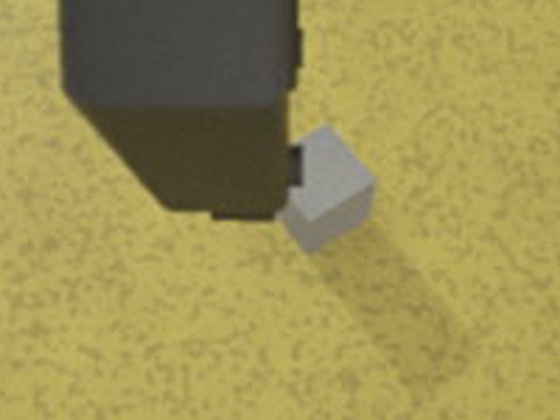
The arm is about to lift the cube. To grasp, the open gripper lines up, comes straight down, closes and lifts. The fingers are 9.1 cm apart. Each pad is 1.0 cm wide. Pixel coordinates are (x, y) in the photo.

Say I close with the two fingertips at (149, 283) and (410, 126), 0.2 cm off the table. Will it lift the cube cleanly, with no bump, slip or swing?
Yes
